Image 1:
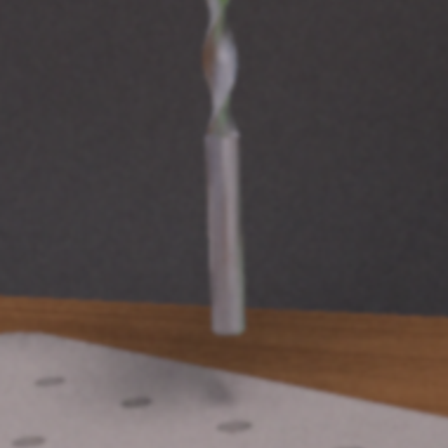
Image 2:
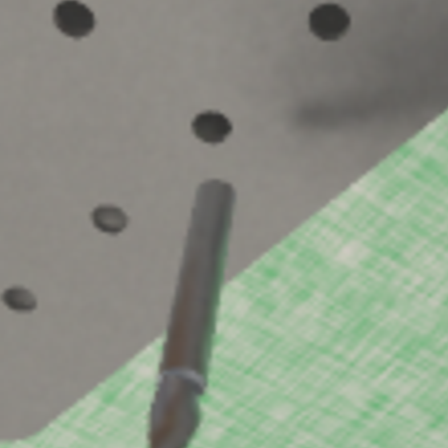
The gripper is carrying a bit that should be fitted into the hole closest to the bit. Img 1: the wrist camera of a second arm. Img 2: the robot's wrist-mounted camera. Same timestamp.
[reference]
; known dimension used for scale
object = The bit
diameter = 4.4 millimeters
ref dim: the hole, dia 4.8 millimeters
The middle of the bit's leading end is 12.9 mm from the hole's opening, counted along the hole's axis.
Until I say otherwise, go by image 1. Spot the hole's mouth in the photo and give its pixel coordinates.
(234, 426)
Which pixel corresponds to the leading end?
(228, 332)
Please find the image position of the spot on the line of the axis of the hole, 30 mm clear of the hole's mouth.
(218, 211)
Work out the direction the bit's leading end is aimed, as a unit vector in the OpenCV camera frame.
[0.07, 0.93, 0.35]
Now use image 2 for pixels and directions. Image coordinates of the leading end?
(216, 192)
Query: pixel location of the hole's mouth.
(211, 127)
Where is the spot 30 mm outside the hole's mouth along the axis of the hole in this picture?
(164, 300)
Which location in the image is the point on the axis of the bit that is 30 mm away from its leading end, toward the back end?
(175, 418)
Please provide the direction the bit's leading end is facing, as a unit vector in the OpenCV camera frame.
[-0.01, -0.58, 0.82]
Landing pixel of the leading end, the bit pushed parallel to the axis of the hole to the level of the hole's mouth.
(231, 128)
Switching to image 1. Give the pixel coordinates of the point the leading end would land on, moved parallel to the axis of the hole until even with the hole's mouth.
(235, 420)
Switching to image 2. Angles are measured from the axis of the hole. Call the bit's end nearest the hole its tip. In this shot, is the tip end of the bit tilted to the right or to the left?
It's tilted to the left.
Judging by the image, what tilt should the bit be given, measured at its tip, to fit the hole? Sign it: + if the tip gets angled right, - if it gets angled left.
2°
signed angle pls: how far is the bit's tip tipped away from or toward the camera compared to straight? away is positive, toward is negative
-2°
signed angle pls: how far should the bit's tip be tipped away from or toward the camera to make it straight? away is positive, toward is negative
+2°
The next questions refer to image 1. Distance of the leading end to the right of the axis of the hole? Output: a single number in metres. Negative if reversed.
0.000
